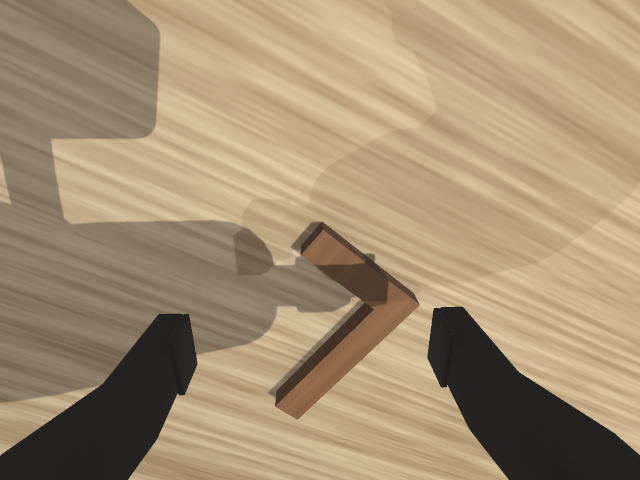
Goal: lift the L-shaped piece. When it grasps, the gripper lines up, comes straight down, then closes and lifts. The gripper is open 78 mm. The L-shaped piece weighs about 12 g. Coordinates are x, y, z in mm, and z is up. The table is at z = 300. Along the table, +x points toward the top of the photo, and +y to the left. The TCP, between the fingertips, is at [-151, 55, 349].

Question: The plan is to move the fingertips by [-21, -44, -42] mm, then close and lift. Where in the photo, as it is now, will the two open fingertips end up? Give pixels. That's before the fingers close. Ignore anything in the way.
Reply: [323, 317] and [489, 313]

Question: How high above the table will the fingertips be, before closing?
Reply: 7 mm

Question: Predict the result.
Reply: It's held firmly, and lifts cleanly.

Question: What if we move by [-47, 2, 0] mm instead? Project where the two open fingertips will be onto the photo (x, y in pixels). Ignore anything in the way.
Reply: [205, 441] and [410, 434]

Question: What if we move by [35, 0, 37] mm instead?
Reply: [113, 310] and [508, 301]

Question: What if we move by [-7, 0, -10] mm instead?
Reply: [204, 339] and [419, 333]
